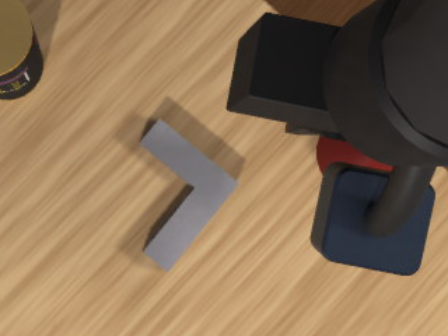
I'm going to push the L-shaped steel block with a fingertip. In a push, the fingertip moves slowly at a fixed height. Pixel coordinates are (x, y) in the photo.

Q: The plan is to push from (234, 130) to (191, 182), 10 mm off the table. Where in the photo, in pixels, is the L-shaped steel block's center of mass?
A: (184, 192)

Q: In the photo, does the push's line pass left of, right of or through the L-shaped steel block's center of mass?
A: Through it

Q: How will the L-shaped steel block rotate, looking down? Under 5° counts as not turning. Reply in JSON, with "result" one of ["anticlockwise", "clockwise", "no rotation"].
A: {"result": "no rotation"}
